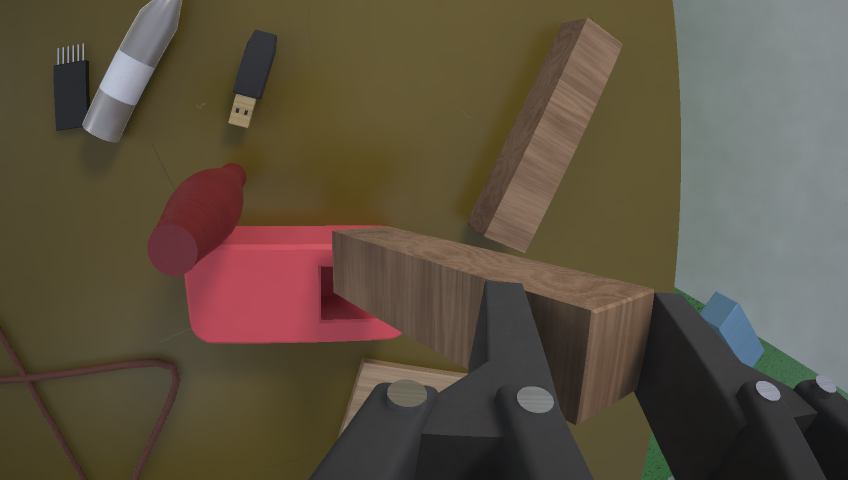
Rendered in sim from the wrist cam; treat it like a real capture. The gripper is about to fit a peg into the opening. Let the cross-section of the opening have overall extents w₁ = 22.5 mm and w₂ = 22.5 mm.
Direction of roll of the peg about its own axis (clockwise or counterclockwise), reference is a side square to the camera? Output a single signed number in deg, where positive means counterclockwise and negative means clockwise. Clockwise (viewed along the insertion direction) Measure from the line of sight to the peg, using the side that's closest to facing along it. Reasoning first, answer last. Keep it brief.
Across its leading end, its midline runs from (359, 229) to (360, 286)
Square to the camera, that would run from (370, 231) to (349, 285)
So it's rolled about 25° counterclockwise
=> 25

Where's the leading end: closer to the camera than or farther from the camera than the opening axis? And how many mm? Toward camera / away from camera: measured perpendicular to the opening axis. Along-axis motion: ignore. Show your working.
Leading end at (360, 258), opening at (350, 294)
Gap along the axis ≈ 10.1 mm
Pushed straight in, it lands at (356, 249)
Its miss has a component of 41.2 px closer to the camera
Scale that way ≈ 2.46 px/mm
Offset = 41.2 / 2.46 = 16.7 mm
=> closer, 16.7 mm

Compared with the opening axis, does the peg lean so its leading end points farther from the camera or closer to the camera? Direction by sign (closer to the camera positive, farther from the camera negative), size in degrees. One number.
-2

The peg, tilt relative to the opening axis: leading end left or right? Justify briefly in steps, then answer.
Leading end at (360, 258)
50 mm back along its center line: (445, 291)
If it were straight, that would be at (384, 323)
The difference has a component of 69.1 px right
At about 3.86 px/mm, that's 69.1 / 3.86 = 17.9 mm
Its rear end leans asin(17.9 / 50) = 21° that way, so its leading end points left
=> left

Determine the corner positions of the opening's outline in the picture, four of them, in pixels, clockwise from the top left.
(320, 267), (380, 266), (377, 319), (321, 321)

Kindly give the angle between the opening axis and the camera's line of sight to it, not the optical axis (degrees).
25°

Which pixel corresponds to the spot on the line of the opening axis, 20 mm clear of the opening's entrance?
(356, 317)

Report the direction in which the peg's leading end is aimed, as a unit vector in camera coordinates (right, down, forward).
[-0.56, -0.14, 0.82]

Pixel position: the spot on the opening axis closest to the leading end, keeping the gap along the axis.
(353, 305)

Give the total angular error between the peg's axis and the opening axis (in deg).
21°
